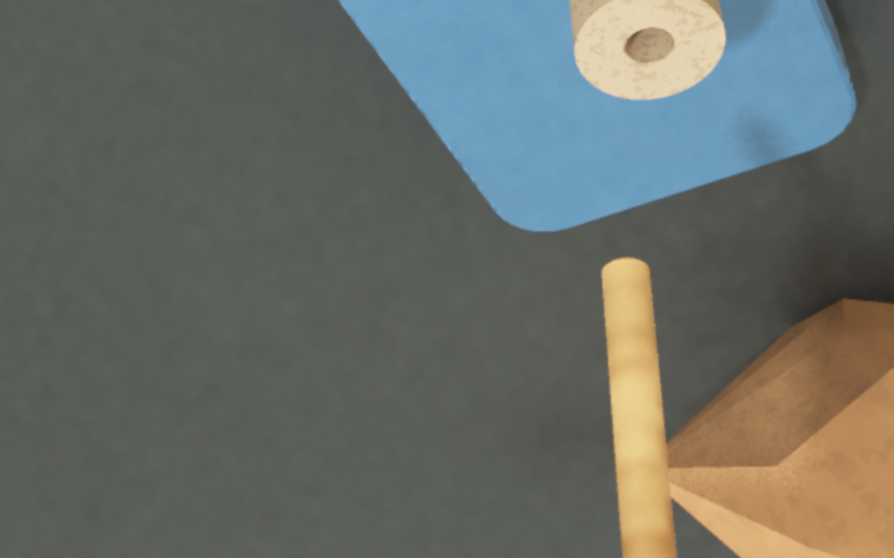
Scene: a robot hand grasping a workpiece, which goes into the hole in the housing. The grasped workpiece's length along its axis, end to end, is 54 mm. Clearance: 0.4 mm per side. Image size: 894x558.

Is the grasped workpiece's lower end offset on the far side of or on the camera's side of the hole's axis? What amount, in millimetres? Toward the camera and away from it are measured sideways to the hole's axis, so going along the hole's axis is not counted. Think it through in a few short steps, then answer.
Leading end at (625, 266), hole at (649, 46)
Gap along the axis ≈ 28.2 mm
Pushed straight in, it lands at (598, 43)
Its miss has a component of 10.4 px towards the camera
Scale that way ≈ 7.32 px/mm
Offset = 10.4 / 7.32 = 1.4 mm
=> 1.4 mm to the camera's side

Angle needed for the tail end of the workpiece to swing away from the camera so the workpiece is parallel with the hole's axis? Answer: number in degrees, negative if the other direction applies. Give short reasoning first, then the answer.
Leading end at (625, 266)
20 mm back along its center line: (643, 481)
If it were straight, that would be at (649, 468)
The difference has a component of 12.9 px away from the camera
At about 6.47 px/mm, that's 12.9 / 6.47 = 2.0 mm
Its tail end leans asin(2.0 / 20) = 6° that way, so its leading end points towards the camera
=> -6

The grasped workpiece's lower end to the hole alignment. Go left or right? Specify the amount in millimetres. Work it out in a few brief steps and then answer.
Leading end at (625, 266), hole at (649, 46)
Gap along the axis ≈ 28.2 mm
Pushed straight in, it lands at (598, 43)
Its miss has a component of 50.3 px left
Scale that way ≈ 10.2 px/mm
Offset = 50.3 / 10.2 = 4.9 mm
=> 4.9 mm right

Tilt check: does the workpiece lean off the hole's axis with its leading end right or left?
Right
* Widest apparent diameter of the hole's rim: 49 px
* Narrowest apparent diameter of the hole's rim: 35 px
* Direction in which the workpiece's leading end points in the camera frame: [0.01, -0.83, 0.56]
